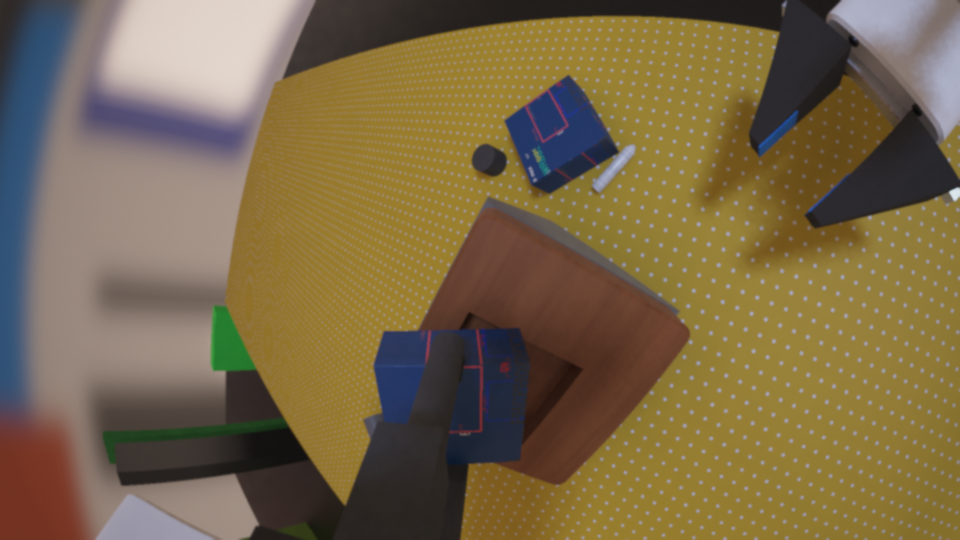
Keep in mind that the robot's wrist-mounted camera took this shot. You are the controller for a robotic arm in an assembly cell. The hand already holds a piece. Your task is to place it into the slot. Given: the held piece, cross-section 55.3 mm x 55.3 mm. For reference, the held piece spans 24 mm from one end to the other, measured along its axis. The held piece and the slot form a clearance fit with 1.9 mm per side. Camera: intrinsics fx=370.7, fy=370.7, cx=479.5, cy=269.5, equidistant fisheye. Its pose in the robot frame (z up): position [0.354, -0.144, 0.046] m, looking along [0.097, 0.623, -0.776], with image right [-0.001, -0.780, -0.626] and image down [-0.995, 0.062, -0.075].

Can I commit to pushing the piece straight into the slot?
Not yet. Tilt the piece's tail end 9° to the left and 3° nearer to the camera, pivoting on its leading end. Twist it 28° clockwise, as seen from its tail end. Move the piece 0.0196 m to the right and 0.0064 m further from the camera. Then push it straight in.
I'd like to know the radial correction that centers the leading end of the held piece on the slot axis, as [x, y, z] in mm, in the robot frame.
[-8.8, -13.1, -13.2]
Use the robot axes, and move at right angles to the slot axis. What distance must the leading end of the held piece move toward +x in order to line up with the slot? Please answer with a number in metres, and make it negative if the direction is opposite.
-0.0088
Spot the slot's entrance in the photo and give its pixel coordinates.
(496, 389)
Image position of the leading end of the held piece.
(453, 382)
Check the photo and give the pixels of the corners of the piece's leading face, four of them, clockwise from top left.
(383, 330), (519, 327), (512, 423), (399, 426)
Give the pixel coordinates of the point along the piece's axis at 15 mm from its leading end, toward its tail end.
(454, 405)
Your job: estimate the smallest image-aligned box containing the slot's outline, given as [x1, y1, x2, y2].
[415, 311, 583, 450]
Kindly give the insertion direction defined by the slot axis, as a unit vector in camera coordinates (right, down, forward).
[0.08, -0.29, 0.95]
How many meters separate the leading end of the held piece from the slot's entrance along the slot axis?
0.0089 m
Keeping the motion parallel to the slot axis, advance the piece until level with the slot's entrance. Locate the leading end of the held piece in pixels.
(456, 372)
